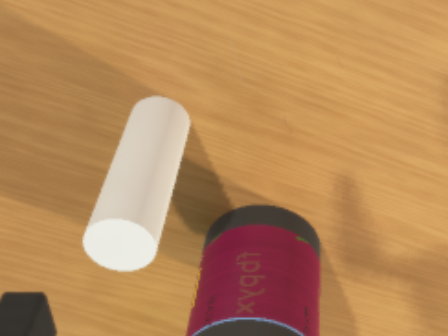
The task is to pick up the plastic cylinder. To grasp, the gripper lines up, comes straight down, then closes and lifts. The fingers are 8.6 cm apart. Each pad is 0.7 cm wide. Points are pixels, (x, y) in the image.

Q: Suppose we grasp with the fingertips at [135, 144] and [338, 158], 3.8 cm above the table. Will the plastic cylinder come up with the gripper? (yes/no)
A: no
